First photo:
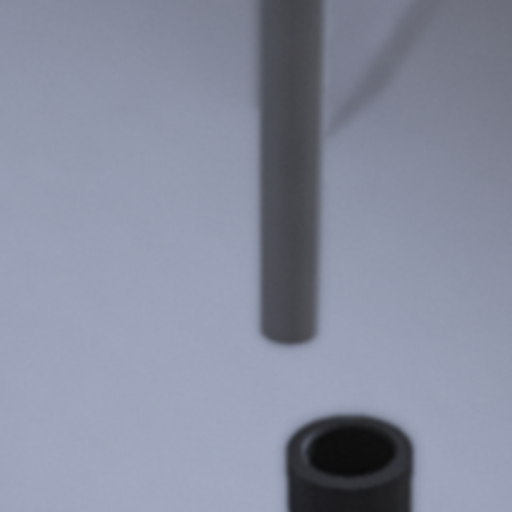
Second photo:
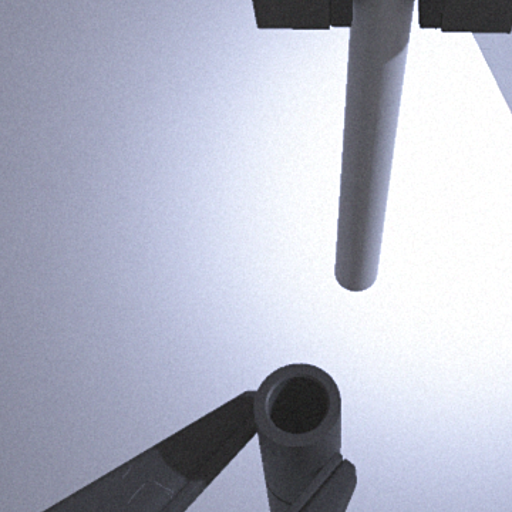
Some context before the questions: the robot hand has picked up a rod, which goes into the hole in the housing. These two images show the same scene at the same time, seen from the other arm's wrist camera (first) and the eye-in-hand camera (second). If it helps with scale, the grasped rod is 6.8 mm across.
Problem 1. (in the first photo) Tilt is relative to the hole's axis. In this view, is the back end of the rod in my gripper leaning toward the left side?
No
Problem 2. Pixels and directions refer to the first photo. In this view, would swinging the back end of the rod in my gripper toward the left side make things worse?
No
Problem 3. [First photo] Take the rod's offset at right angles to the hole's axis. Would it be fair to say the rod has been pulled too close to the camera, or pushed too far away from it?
pushed
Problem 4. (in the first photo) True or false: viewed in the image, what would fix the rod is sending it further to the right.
True
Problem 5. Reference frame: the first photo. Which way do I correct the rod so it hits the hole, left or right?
right
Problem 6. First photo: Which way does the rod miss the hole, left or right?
left
